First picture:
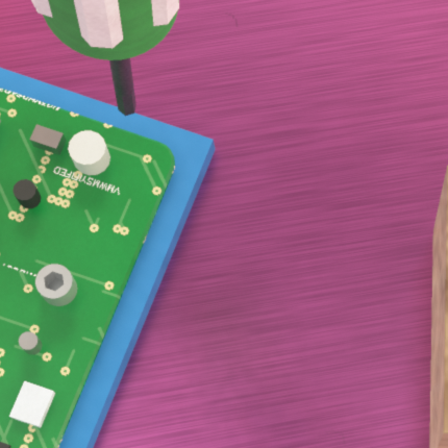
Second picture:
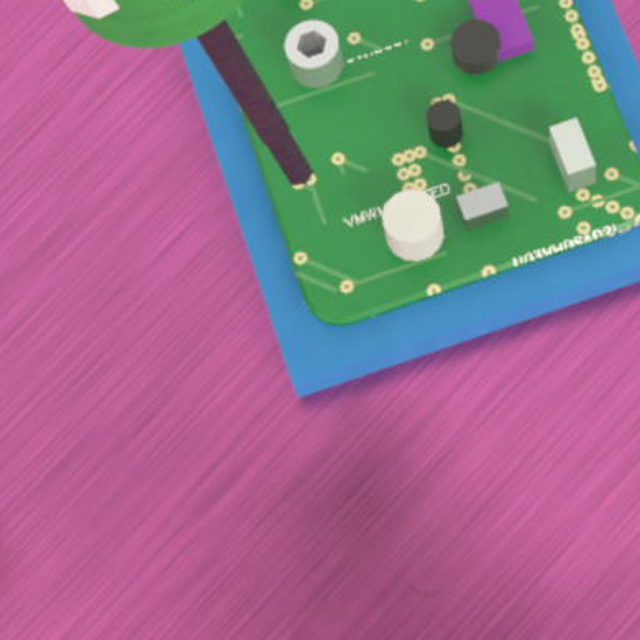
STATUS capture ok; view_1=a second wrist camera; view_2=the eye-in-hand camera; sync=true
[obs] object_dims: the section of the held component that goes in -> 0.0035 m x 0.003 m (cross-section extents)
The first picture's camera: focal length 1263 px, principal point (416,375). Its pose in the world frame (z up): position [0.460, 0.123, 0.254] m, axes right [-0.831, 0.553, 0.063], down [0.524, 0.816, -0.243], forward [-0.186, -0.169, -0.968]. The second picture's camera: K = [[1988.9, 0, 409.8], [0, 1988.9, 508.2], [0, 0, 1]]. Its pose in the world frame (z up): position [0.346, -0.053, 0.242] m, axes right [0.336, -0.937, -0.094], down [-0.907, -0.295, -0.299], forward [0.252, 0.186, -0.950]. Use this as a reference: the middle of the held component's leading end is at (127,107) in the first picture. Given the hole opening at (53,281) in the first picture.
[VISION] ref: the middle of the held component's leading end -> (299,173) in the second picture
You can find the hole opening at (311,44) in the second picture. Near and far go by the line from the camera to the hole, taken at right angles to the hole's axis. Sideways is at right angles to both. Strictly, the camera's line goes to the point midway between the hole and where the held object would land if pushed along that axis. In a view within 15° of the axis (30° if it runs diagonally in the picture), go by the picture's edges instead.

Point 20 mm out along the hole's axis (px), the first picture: (30,246)
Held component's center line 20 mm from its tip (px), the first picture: (120,64)
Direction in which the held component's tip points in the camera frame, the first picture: [-0.17, 0.16, 0.97]
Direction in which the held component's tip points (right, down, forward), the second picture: [0.23, 0.30, 0.93]
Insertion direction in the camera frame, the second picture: [0.09, 0.30, 0.95]
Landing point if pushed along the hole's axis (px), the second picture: (326,258)
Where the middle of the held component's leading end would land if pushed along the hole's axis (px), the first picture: (145,159)
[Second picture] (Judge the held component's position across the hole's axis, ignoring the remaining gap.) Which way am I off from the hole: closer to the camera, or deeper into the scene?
Closer to the camera.
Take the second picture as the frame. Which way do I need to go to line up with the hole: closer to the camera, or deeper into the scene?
Deeper into the scene.
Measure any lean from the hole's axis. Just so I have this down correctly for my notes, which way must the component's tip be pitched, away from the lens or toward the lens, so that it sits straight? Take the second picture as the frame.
Away
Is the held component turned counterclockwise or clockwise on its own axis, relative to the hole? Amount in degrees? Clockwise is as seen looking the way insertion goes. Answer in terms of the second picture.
19° clockwise
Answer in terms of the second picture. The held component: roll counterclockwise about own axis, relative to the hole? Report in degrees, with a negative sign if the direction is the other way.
-19
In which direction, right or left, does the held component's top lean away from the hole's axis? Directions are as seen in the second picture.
Left
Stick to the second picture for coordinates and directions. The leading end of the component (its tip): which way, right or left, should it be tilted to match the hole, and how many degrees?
Left, 7°
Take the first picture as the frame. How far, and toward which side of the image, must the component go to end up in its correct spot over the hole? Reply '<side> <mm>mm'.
left 26.9mm
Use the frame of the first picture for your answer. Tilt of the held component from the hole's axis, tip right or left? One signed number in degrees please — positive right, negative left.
-3
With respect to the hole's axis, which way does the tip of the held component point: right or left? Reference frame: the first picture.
Left
